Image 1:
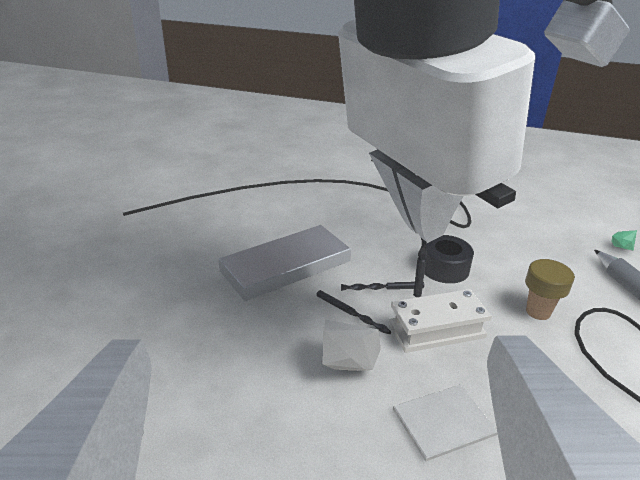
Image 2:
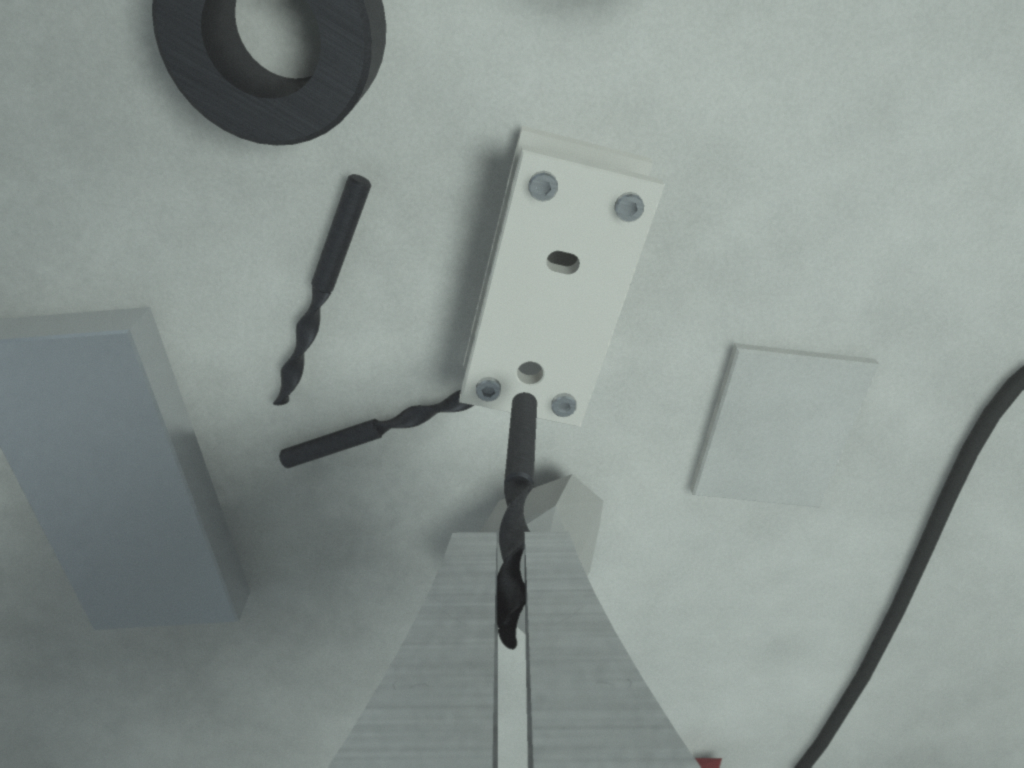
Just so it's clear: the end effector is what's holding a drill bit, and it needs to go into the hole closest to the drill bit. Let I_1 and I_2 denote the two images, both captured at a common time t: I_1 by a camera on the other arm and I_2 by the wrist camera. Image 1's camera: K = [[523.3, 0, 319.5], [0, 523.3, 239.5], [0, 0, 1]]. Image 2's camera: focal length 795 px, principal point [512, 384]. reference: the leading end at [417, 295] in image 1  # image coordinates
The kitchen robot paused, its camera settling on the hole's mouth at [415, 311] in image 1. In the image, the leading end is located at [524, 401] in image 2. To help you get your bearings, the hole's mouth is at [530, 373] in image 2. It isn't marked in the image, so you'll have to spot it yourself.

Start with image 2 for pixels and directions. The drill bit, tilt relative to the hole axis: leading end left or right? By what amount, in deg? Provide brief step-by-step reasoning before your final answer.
Leading end at [524, 401]
50 mm back along its center line: [512, 577]
If it were straight, that would be at [528, 578]
The difference has a component of 16.2 px left
At about 6.62 px/mm, that's 16.2 / 6.62 = 2.4 mm
Its tail end leans asin(2.4 / 50) = 3° that way, so its leading end points right
So: Right, 3°
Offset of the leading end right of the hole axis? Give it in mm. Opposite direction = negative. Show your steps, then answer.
Leading end at [524, 401], hole at [530, 373]
Gap along the axis ≈ 12.3 mm
Pushed straight in, it lands at [524, 371]
Its miss has a component of 6.0 px left
Scale that way ≈ 4.58 px/mm
Offset = 6.0 / 4.58 = 1.3 mm
So: -1.3
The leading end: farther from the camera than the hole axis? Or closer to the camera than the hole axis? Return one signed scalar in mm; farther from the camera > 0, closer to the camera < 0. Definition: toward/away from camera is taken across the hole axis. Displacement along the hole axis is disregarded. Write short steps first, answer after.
Image 2: leading end at [524, 401], hole at [530, 373]
Image 1: leading end at [417, 295], hole at [415, 311]
Let g be the gap along the axis, d the offset away from image 2's camera, and s the offset to the right in image 2
s ≈ -1.3 mm
In image 2 it looks 5.7 mm out along the axis: 0.5 g + 0.86 d + 0.01 s = 5.7
In image 1 it looks 10.3 mm out along the axis: 0.77 g - 0.46 d - 0.45 s = 10.3
Solving: g = 12.3 mm, d = -0.5 mm
So: -0.5
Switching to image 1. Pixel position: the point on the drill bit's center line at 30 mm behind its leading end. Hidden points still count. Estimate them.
[422, 255]
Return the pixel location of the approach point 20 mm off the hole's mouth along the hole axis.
[419, 287]
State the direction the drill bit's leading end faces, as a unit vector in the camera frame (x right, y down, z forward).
[0.00, 0.86, 0.51]
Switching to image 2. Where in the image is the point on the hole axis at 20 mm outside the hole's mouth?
[531, 424]
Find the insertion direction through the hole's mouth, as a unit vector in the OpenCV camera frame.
[0.00, -0.52, 0.86]
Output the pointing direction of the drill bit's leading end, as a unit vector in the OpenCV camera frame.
[0.05, -0.51, 0.86]
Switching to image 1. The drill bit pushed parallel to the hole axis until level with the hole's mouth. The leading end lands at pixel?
[414, 310]
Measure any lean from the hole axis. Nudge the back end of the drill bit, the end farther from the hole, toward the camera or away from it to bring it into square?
Toward the camera
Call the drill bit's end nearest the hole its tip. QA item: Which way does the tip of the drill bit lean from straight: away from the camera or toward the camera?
The tip leans 2° toward the camera.
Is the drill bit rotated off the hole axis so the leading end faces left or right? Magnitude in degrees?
Right, 2°
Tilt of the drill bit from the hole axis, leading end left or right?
Right
